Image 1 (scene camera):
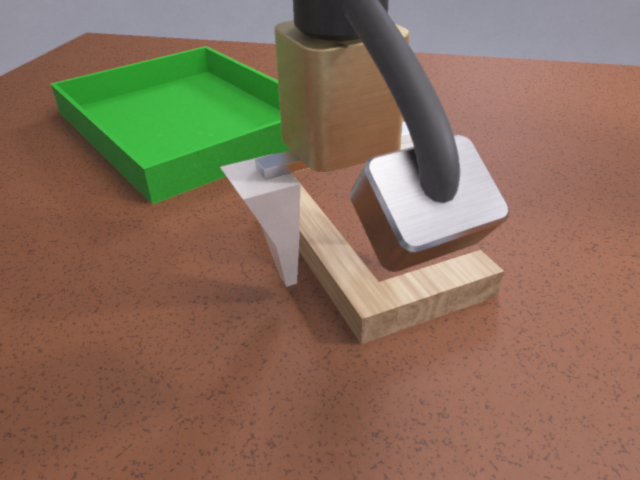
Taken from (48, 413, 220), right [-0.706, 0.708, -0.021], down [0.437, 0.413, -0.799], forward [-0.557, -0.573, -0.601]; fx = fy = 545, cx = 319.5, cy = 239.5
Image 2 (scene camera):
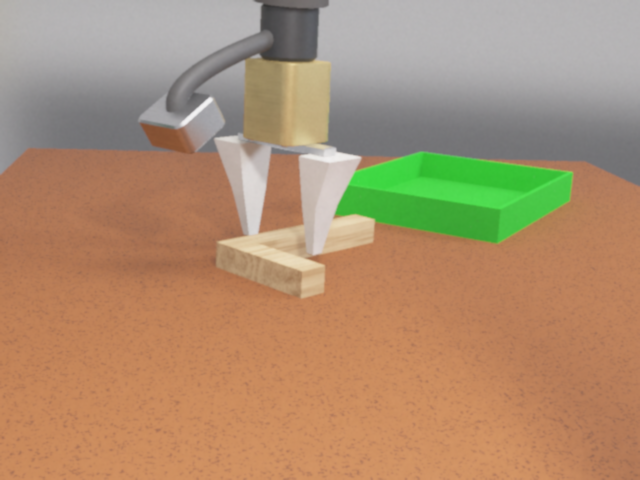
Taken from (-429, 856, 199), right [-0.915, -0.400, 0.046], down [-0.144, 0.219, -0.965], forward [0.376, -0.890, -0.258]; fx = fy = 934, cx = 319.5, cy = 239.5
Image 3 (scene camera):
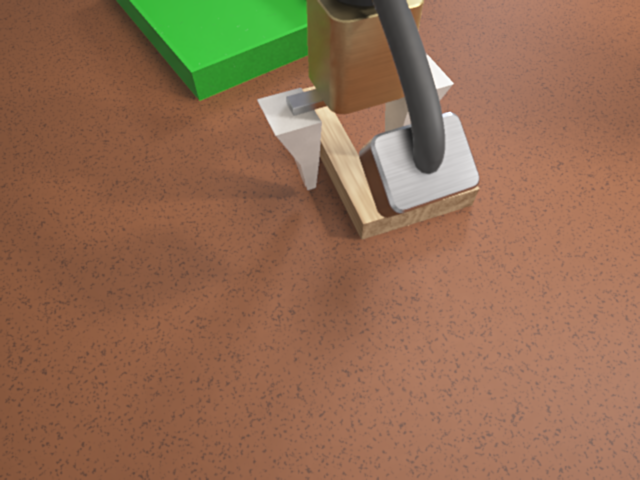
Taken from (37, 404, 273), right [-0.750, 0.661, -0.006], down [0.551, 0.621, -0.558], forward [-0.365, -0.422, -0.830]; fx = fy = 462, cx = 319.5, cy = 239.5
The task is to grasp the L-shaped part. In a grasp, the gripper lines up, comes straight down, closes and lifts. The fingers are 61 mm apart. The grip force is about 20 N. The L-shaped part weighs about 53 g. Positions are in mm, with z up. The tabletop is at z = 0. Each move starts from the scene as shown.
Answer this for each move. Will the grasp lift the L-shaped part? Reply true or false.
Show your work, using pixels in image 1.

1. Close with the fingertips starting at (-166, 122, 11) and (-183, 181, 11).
Open fingertips: (252, 179) and (323, 198)
Their height above the table: 11 mm
Way in: clear.
The fingers overlap it by 8 mm from their tips.
They meet a corner or a slope.
That's too steep for friction to hold.
Answer: false

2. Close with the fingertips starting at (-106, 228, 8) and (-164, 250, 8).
Open fingertips: (290, 284) and (381, 255)
Their height above the table: 8 mm
Way in: clear.
The fingers overlap it by 11 mm from their tips.
Width at the pads: 21 mm
Once gripped, the pads press on it head-on.
Weight: about 53 g
Center of mass: (357, 260), 14 mm horizontally from the middle of where it's gripped
The pads can hold that.
Answer: true

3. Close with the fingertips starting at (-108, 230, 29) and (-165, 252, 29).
Open fingertips: (293, 257) and (387, 229)
Their height above the table: 29 mm
Way in: clear.
Between the pads: nothing. They close 9 mm short of it.
Answer: false

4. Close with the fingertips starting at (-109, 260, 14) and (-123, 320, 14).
Open fingertips: (331, 301) and (436, 344)
Their height above the table: 14 mm
Way in: clear.
The fingers overlap it by 6 mm from their tips.
They meet a corner or a slope.
That's too steep for friction to hold.
Answer: false

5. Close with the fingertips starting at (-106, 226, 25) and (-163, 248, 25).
Open fingertips: (286, 260) and (380, 232)
Their height above the table: 25 mm
Way in: clear.
Between the pads: nothing. They close 6 mm short of it.
Answer: false

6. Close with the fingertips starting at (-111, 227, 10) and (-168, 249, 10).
Open fingertips: (294, 276) and (385, 248)
Their height above the table: 10 mm
Way in: clear.
The fingers overlap it by 9 mm from their tips.
Width at the pads: 21 mm
Once gripped, the pads press on it head-on.
Weight: about 53 g
Center of mass: (357, 260), 14 mm horizontally from the middle of where it's gripped
The pads can hold that.
Answer: true
